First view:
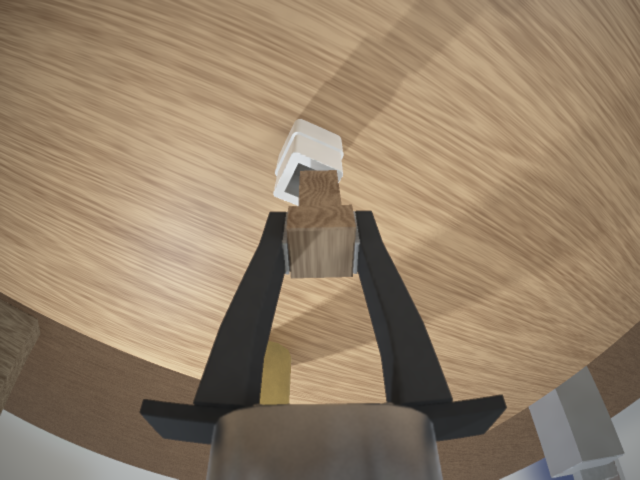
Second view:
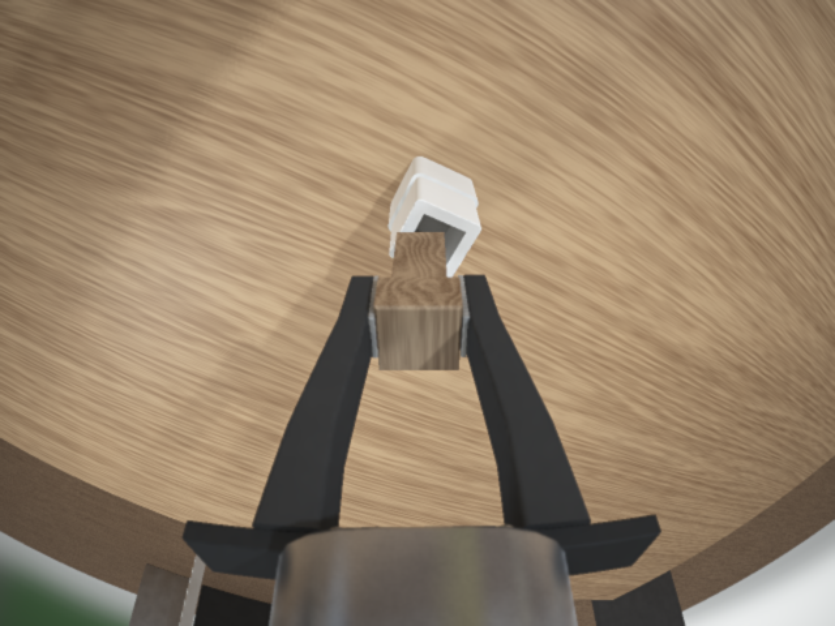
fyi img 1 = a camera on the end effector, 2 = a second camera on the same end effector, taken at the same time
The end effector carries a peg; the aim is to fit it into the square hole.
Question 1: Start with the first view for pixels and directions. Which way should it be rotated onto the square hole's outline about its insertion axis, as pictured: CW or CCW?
CW
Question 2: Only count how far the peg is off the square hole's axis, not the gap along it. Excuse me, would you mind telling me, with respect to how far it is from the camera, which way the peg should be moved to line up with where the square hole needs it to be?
Farther from the camera
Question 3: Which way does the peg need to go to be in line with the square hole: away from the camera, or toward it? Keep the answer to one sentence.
It needs to go away from the camera.
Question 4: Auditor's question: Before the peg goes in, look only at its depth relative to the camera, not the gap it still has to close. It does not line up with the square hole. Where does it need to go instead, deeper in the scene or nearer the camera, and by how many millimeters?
Deeper in the scene, 2.5 mm
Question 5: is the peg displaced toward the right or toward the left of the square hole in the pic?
toward the right
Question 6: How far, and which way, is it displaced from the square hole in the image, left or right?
7.1 mm right
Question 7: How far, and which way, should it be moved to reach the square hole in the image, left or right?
7.1 mm left
